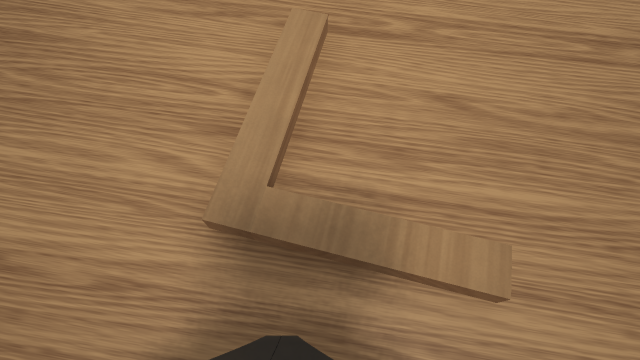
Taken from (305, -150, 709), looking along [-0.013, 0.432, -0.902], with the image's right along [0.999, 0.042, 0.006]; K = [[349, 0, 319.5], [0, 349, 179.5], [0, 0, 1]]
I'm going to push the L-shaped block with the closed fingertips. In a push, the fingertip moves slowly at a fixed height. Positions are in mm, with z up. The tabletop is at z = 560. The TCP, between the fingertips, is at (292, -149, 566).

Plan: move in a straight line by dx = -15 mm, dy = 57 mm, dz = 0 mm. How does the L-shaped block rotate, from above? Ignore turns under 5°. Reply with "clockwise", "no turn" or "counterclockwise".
clockwise
